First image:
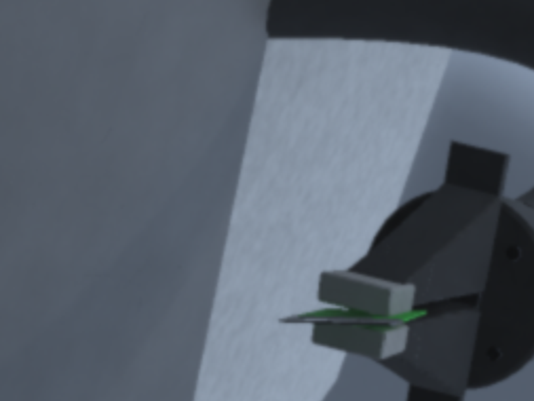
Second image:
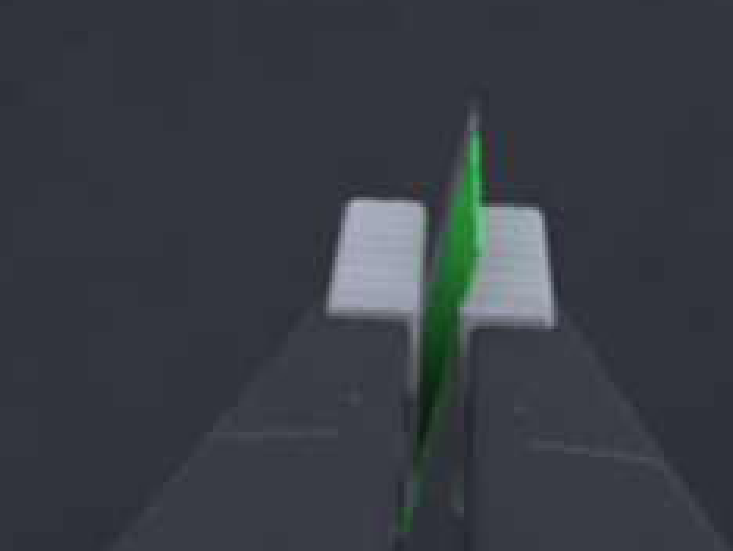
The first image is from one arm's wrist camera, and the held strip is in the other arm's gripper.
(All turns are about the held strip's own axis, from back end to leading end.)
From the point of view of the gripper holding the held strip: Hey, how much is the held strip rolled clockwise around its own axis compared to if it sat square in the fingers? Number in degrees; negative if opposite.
11.4

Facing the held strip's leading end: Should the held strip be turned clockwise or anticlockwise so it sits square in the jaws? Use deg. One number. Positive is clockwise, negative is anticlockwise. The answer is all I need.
11.4

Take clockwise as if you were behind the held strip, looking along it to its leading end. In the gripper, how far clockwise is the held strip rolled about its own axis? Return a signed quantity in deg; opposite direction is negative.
11.4

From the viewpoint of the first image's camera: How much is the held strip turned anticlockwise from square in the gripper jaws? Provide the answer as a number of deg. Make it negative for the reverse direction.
11.4
